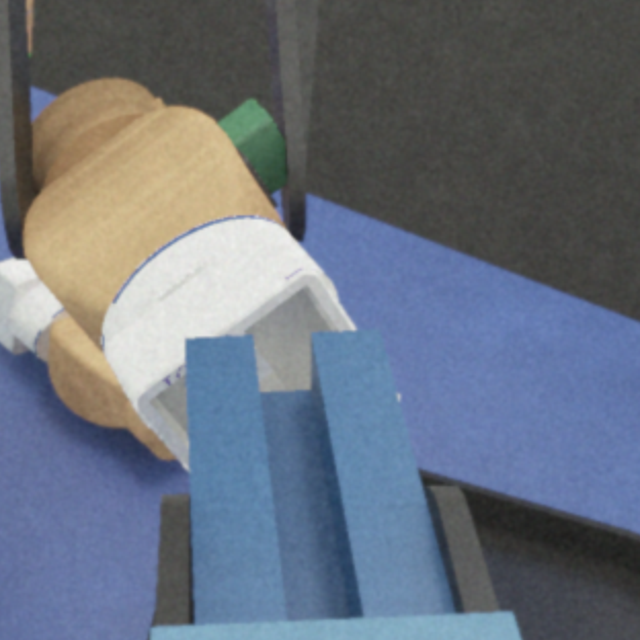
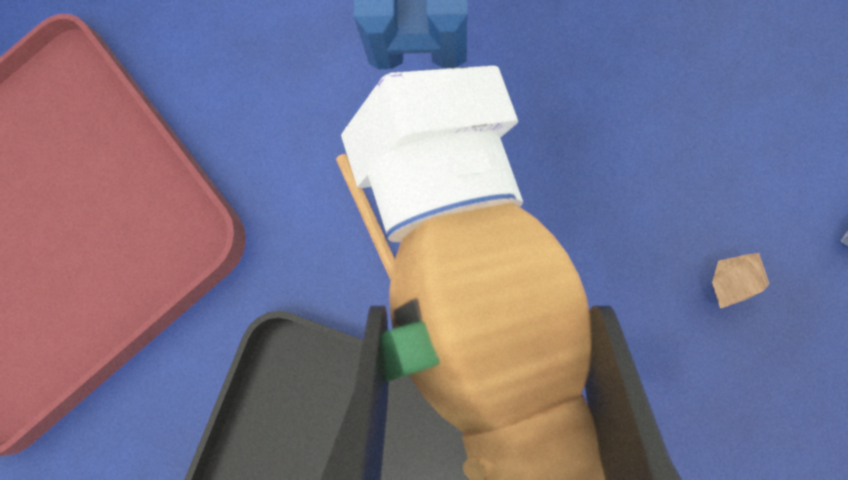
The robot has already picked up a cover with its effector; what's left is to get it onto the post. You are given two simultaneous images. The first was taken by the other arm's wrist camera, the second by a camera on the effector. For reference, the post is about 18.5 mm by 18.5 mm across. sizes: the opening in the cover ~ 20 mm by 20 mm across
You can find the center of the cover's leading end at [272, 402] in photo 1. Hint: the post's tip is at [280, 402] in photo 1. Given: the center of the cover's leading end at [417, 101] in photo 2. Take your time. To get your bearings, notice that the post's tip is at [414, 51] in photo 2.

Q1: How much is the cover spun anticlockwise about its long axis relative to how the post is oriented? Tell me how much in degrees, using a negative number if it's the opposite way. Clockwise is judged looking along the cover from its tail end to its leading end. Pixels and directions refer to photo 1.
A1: -30

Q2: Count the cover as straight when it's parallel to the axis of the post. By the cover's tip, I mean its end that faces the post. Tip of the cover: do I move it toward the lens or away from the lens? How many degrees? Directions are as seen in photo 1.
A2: Toward the lens, 3°

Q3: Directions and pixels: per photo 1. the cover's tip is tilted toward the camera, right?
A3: no

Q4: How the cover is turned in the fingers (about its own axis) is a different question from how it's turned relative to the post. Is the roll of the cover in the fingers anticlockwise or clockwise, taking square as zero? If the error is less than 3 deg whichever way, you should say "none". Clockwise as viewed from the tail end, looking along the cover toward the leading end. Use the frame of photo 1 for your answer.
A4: clockwise

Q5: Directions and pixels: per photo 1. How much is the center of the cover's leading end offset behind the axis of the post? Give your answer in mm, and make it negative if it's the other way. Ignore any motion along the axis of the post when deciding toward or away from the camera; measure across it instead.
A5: 4.9

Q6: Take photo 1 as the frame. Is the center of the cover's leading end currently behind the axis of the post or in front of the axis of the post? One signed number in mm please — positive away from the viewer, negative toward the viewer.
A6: 4.9

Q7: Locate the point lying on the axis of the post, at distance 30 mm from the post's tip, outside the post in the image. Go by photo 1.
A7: [260, 259]

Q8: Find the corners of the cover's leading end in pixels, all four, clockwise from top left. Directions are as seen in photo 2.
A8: [384, 72], [501, 64], [442, 124], [338, 136]

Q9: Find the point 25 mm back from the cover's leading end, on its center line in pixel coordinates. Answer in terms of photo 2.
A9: [460, 231]

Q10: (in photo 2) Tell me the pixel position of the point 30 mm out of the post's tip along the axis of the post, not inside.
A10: [413, 219]

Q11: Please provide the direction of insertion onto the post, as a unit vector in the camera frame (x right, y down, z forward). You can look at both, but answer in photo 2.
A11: [0.00, -0.99, 0.17]

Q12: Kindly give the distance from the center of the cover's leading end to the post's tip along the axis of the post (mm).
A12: 7.3

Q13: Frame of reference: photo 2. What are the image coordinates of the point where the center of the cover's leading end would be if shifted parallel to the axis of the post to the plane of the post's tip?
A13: [417, 63]

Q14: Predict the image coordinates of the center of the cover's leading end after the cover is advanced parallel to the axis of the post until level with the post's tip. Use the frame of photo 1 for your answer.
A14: [278, 443]
